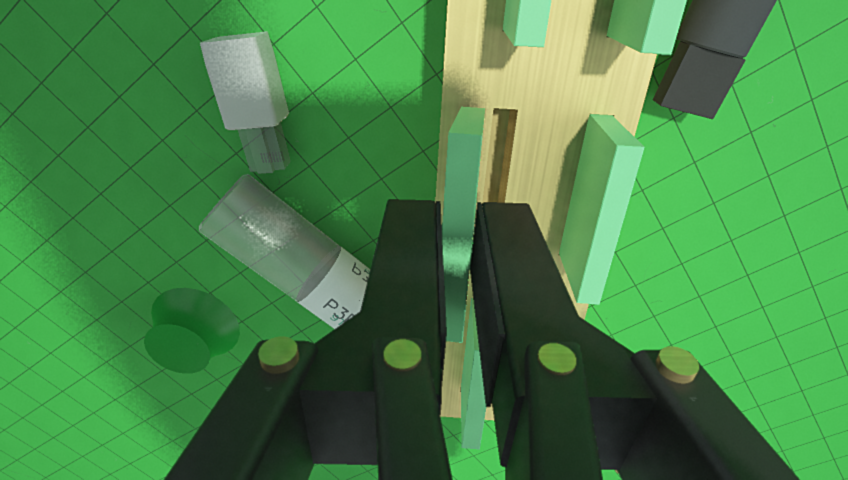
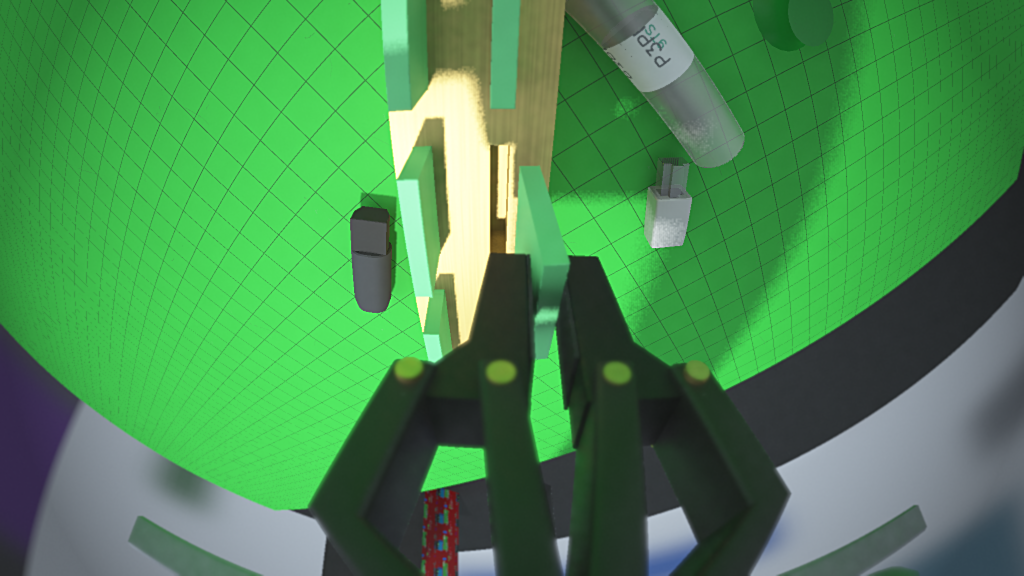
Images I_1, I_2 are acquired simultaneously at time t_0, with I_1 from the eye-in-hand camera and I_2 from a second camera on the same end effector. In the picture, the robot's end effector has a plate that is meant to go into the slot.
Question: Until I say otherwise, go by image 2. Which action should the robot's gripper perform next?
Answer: Swing the plate's rear end 4° left and 9° closer to the camera, pivoting on its leading end. Move the plate 8.1 mm left and 2.3 mm closer to the camera. Then guide it straight in.
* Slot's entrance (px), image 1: [495, 185]
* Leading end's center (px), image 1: [466, 189]
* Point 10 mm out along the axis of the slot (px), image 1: [498, 201]
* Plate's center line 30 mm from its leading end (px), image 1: [458, 231]
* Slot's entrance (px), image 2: [498, 203]
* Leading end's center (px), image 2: [525, 220]
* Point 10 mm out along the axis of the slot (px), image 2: [499, 220]
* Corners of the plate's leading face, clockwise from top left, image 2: [519, 165], [539, 165], [529, 264], [513, 264]
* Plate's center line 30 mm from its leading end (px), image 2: [540, 294]
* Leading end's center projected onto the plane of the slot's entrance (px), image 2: [523, 208]
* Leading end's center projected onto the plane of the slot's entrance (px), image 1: [465, 178]
